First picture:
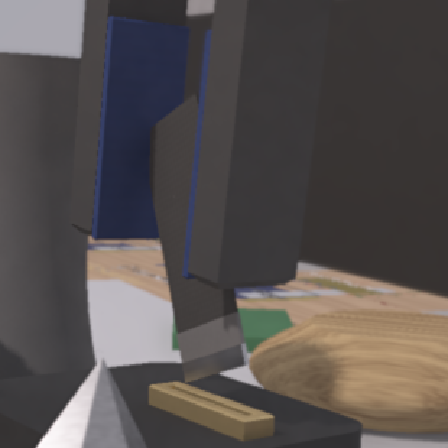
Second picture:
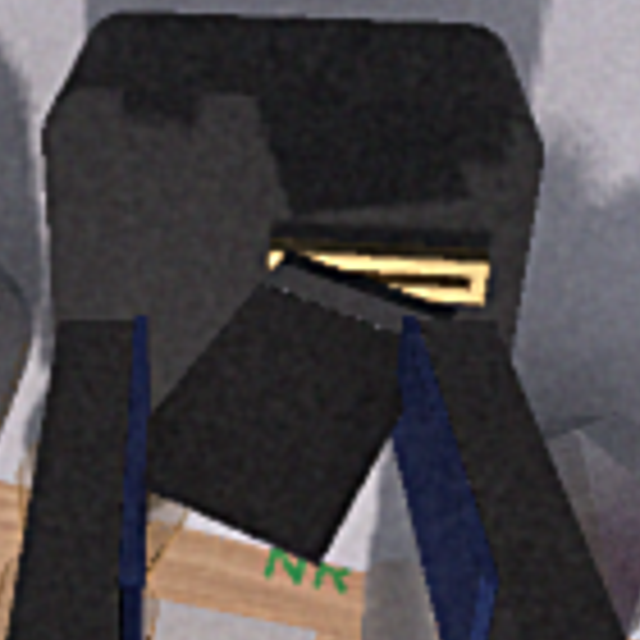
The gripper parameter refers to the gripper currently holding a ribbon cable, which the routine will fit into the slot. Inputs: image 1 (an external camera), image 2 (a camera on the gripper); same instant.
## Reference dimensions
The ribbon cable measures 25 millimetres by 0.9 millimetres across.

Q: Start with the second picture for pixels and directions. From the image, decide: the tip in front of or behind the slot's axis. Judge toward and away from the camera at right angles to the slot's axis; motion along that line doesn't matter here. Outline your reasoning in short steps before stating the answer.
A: The second picture: tip at (369,280), slot at (376,278)
The first picture: tip at (215,374), slot at (209,399)
Let g be the gap along the axis, d the offset away from the second picture's camera, and s the offset to the right in the second picture
s ≈ -0.9 mm
In the second picture it looks 0.2 mm out along the axis: 0.52 g + 0.86 d = 0.2
In the first picture it looks 4.9 mm out along the axis: 0.97 g - 0.17 d - 0.17 s = 4.9
Solving: g = 4.5 mm, d = -2.5 mm
Answer: In front
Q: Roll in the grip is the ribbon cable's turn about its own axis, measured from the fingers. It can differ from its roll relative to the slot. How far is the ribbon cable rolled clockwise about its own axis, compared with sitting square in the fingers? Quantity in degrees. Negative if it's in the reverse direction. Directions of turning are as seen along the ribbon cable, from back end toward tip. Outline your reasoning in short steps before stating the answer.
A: Across its tip, its midline runs from (288,251) to (455,311)
Square in the fingers, that would run from (287,259) to (457,302)
So it's rolled about 7° clockwise
Answer: 7
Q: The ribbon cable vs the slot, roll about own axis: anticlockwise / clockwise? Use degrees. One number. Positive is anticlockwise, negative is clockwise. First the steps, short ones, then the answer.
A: Across its tip, its midline runs from (288,251) to (455,311)
Matched to the slot, that would run from (287,260) to (457,301)
So it's rolled about 7° clockwise
Answer: -7
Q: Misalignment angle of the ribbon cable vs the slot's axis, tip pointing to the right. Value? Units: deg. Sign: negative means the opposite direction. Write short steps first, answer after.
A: Tip at (369,280)
50 mm back along its center line: (217,504)
If it were straight, that would be at (384,533)
The difference has a component of 166.1 px to the left
At about 9.6 px/mm, that's 166.1 / 9.6 = 17.3 mm
Its back end leans asin(17.3 / 50) = 20° that way, so its tip points to the right
Answer: 20
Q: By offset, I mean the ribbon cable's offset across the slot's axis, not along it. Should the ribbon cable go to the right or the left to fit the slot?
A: It should go to the right.
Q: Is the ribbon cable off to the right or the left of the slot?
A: It's off to the left.
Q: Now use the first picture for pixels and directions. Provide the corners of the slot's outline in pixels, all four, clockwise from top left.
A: (166,385), (174,384), (255,413), (246,415)
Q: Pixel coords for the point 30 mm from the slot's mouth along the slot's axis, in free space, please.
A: (214,244)
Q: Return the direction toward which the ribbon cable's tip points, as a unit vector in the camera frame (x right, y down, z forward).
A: [0.19, 0.98, -0.06]
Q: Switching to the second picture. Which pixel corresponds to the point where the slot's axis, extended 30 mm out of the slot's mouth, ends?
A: (385,406)
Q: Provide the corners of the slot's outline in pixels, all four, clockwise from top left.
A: (285,267), (470,277), (468,289), (284,279)
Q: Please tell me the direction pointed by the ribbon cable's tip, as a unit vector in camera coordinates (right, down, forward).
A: [0.45, -0.45, 0.77]
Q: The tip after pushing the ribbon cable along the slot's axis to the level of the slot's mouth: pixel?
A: (369,264)
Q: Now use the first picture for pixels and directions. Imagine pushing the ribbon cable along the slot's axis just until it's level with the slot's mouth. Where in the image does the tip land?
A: (214,396)
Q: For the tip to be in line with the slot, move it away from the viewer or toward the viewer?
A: Toward
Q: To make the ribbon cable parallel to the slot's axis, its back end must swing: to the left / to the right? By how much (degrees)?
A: 13° right
